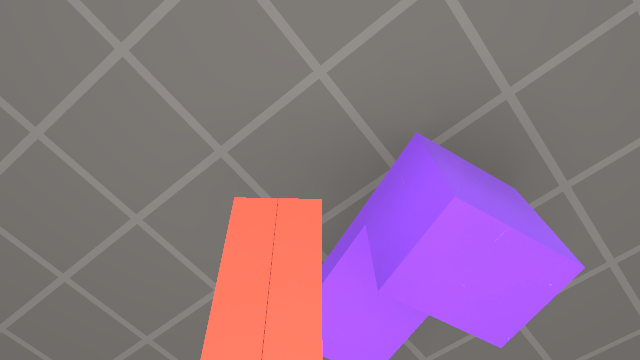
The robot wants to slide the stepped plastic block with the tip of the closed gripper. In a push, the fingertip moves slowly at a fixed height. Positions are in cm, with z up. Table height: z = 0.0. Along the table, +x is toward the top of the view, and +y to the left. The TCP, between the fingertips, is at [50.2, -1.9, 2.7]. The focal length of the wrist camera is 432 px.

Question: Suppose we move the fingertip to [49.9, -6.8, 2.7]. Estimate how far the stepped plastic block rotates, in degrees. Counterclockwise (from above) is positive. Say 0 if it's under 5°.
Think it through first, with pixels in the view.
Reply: The push goes from [279, 215] to [435, 222].
In the view, it goes mostly right.
The center of mass is at [424, 256]. Projected to the push's height, it's at [430, 272].
The push's line passes above the center of mass.
Pushing right, above the center of mass, turns it clockwise.
Answer: -26
